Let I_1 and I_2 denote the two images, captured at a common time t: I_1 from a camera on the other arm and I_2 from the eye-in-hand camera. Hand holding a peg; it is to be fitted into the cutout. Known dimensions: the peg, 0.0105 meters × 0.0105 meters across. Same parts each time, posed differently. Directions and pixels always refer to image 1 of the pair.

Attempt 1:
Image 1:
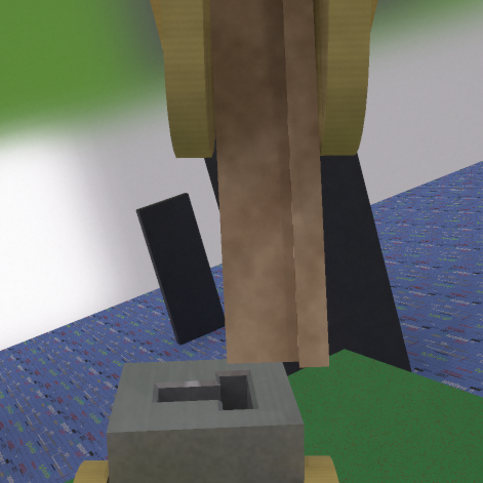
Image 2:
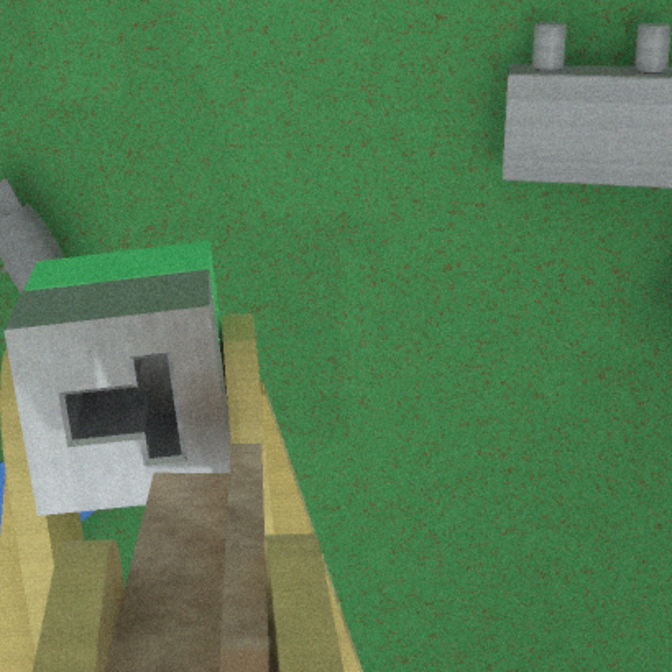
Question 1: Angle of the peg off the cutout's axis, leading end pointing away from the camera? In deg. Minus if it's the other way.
-8.8
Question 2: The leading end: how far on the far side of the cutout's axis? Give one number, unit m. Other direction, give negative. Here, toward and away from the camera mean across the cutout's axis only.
-0.0064
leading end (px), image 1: (277, 357)
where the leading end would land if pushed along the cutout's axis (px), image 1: (278, 411)
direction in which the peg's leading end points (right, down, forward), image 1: [0.05, 1.00, 0.03]
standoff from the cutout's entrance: 0.0061 m

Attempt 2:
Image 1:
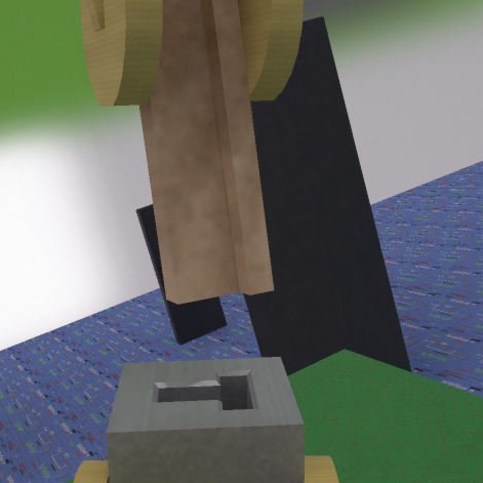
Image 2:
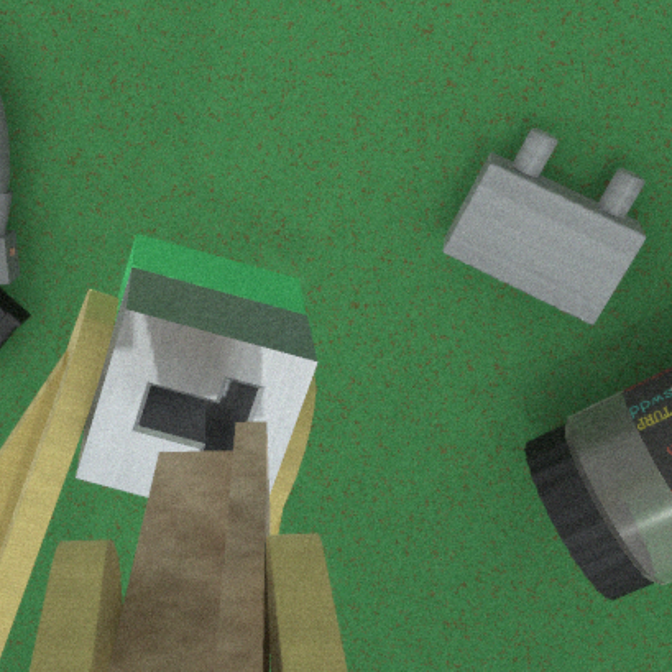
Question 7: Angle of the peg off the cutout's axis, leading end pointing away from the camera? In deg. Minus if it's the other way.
-4.9
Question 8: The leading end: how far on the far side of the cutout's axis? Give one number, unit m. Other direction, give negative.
0.0012
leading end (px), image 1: (214, 293)
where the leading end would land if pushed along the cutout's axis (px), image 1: (217, 385)
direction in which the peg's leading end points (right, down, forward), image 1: [0.13, 0.99, 0.10]
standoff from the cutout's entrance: 0.0114 m

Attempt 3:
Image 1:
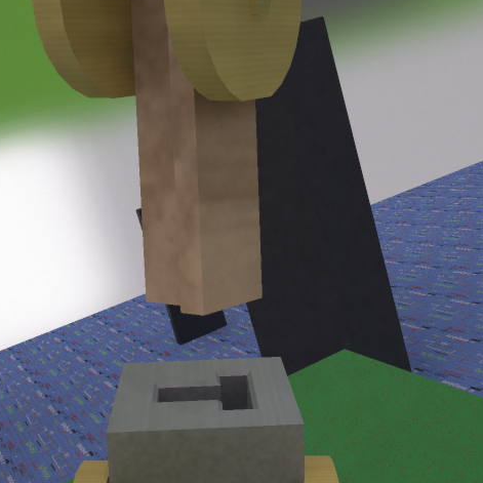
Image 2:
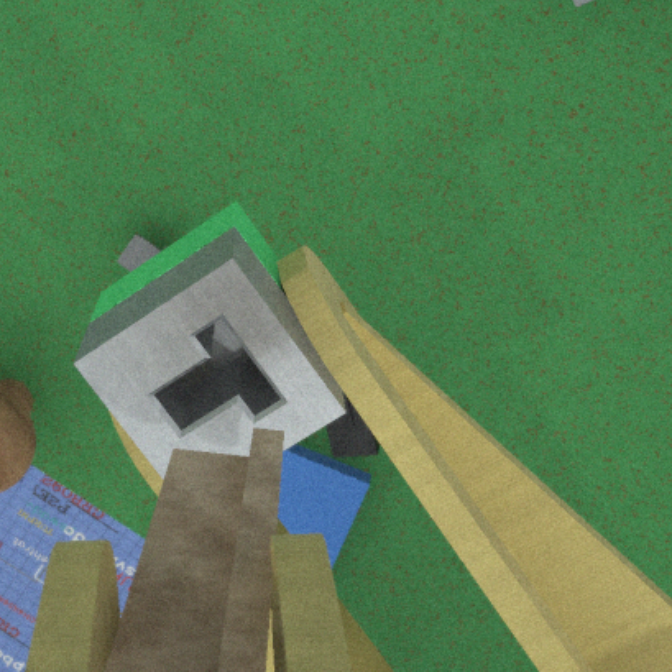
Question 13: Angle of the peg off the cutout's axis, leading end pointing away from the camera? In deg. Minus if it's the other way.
-4.8
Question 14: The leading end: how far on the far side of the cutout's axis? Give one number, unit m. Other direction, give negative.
-0.0044
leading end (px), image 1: (195, 302)
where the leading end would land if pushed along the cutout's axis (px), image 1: (199, 405)
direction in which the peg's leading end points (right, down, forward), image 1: [0.04, 0.99, 0.10]
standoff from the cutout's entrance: 0.0120 m

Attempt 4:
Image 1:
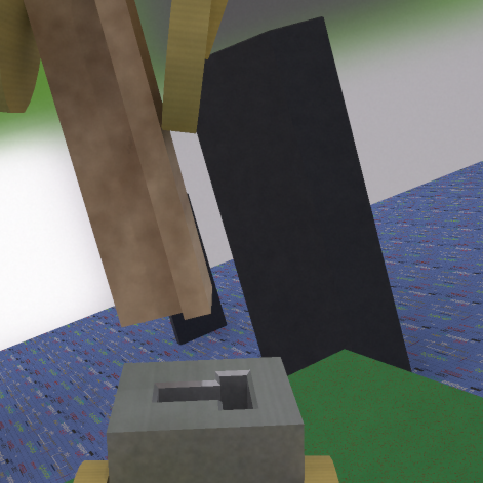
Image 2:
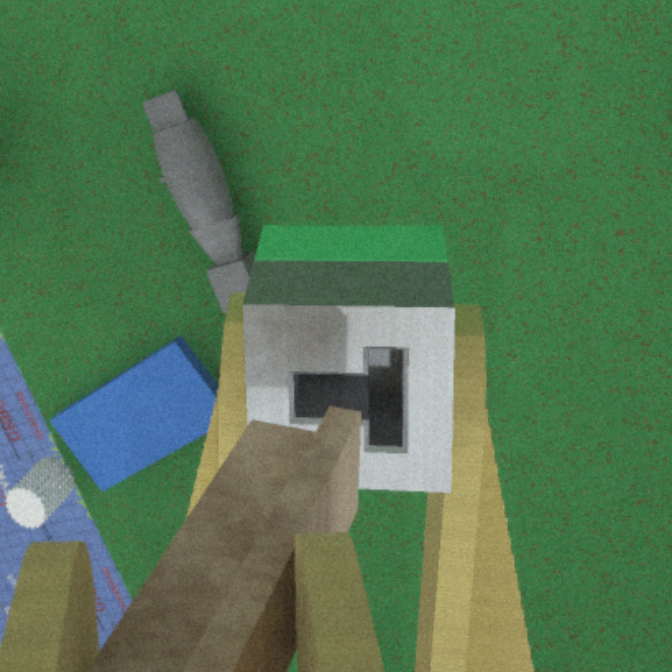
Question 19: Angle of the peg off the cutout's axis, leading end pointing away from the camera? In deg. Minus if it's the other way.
0.3
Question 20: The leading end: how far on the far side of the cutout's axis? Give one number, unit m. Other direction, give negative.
-0.0001
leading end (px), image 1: (167, 310)
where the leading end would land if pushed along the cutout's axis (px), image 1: (171, 392)
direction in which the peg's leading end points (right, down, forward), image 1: [0.25, 0.95, 0.19]
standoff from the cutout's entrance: 0.0100 m

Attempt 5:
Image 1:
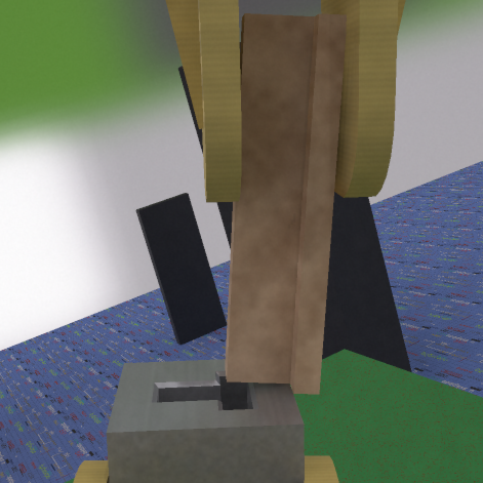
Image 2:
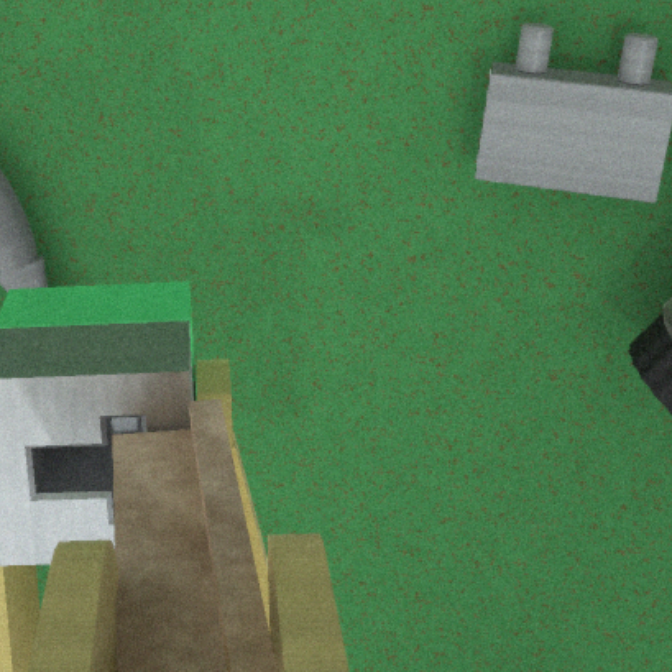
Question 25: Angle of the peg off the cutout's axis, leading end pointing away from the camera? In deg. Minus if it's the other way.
0.2
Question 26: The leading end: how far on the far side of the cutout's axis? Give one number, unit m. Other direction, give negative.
0.0026
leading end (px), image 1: (268, 375)
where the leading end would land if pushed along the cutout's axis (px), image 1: (269, 380)
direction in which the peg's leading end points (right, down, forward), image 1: [-0.04, 0.98, 0.19]
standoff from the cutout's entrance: 0.0006 m
